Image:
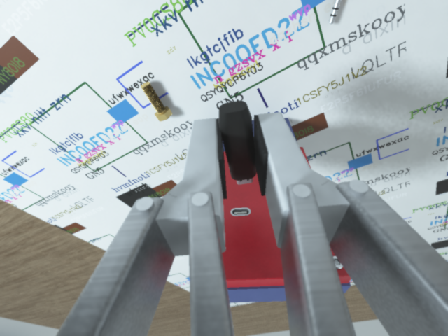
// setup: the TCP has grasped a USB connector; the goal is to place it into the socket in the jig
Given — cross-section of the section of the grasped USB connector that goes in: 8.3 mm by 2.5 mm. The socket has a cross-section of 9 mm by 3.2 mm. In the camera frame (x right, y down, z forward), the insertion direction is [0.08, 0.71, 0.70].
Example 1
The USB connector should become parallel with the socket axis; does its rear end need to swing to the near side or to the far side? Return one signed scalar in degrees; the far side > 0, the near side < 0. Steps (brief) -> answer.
If it were straight, the USB connector would be seen about 42° from end-on
It's seen about 35° from end-on
Its rear end leans 42 - 35 = 7° to the near side, so its tip points to the far side
Answer: +7
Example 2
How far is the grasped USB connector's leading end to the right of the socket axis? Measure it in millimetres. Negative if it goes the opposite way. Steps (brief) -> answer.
Tip at x=245, y=182, socket at x=240, y=211
Gap along the axis ≈ 15.8 mm
Pushed straight in, it lands at x=245, y=200
Its miss has a component of 5.1 px right
Scale that way ≈ 1.82 px/mm
Offset = 5.1 / 1.82 = 2.8 mm
Answer: +2.8
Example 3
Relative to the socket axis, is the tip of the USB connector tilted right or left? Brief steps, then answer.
Tip at x=245, y=182
30 mm back along its center line: x=238, y=141
If it were straight, that would be at x=244, y=134
The difference has a component of 5.9 px left
At about 2.39 px/mm, that's 5.9 / 2.39 = 2.5 mm
Its rear end leans asin(2.5 / 30) = 5° that way, so its tip points right
Answer: right
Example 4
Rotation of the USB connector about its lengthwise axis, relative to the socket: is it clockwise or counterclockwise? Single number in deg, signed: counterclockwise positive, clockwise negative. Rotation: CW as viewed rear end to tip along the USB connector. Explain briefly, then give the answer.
Across its tip, its midline runs from x=237, y=183 to x=252, y=180
Matched to the socket, that would run from x=237, y=182 to x=252, y=181
So it's rolled about 2° counterclockwise
Answer: +2
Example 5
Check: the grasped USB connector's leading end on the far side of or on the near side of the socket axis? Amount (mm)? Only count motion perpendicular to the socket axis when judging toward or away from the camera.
far side, 7.2 mm
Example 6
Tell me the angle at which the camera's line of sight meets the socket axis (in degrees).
35°
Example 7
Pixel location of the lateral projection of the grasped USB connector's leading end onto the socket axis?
x=239, y=193
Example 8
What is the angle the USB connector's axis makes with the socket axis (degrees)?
9°
